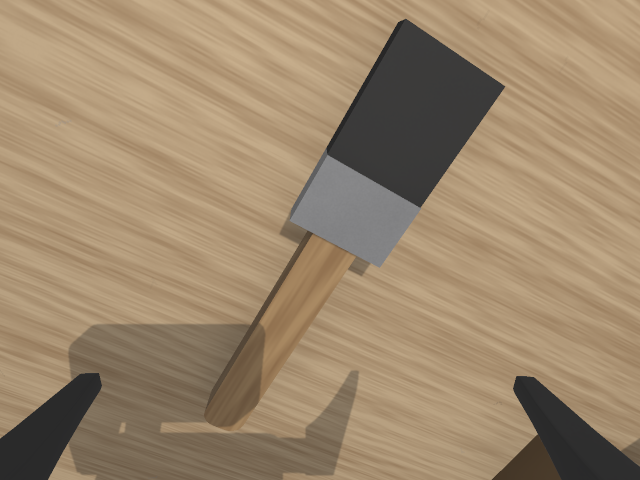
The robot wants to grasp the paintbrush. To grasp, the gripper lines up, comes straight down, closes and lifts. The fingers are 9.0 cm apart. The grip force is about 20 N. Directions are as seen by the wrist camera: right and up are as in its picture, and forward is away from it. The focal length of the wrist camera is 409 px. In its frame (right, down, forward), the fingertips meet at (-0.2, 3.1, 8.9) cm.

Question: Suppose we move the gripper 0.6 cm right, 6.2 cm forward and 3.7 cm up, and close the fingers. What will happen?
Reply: It's held firmly, and lifts cleanly.
